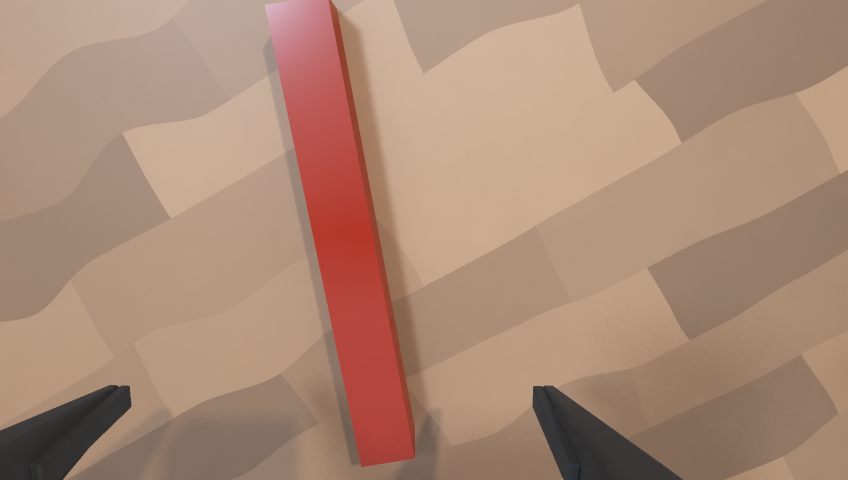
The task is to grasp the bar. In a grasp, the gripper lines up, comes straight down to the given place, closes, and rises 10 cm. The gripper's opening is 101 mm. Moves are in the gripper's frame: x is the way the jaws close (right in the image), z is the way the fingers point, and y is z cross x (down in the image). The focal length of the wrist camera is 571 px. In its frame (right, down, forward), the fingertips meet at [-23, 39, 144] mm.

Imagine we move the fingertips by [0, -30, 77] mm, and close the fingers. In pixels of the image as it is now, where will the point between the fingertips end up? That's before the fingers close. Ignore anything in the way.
[360, 228]

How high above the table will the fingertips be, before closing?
12 mm

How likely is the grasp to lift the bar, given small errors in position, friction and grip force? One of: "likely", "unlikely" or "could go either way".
likely
